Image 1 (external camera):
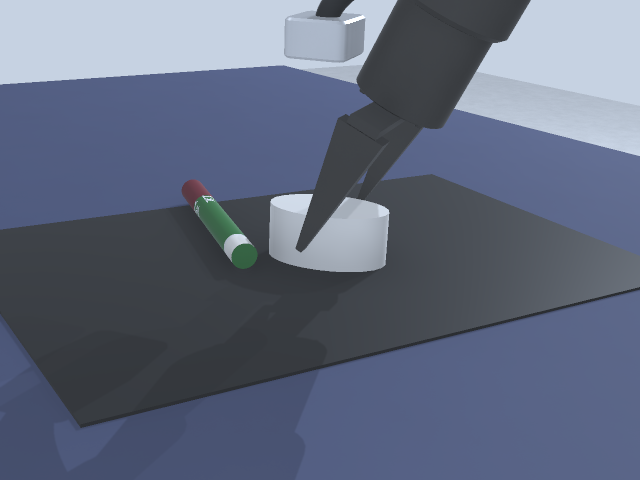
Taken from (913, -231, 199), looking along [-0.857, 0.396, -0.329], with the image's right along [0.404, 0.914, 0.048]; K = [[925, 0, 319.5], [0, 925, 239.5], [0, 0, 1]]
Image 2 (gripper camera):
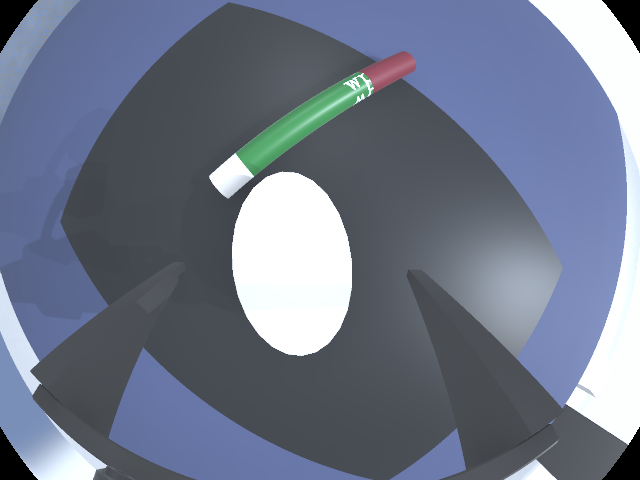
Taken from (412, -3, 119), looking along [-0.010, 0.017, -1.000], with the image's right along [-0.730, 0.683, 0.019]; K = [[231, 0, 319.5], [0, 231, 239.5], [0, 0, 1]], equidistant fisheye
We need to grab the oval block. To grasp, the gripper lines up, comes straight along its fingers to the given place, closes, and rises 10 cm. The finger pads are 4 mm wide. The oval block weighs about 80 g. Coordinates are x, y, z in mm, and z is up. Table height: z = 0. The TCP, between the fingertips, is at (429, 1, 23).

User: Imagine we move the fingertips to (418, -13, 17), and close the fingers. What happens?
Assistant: It's held firmly, and lifts cleanly.
